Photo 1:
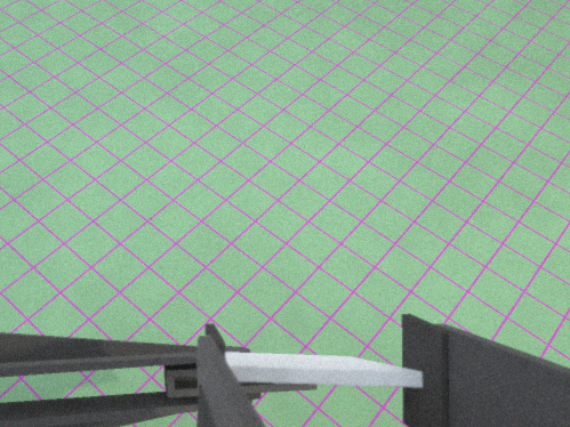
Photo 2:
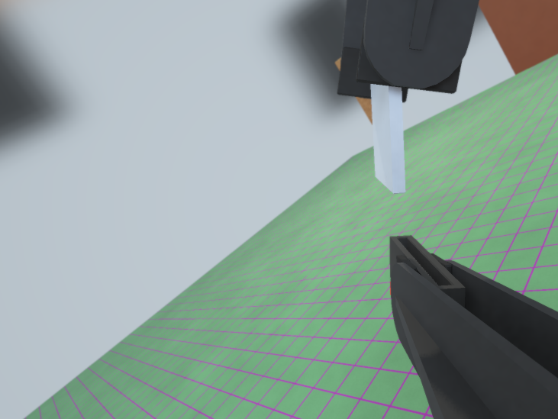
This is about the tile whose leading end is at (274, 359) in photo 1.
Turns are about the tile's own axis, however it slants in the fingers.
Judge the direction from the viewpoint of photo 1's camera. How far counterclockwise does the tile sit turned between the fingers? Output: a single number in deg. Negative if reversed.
-5
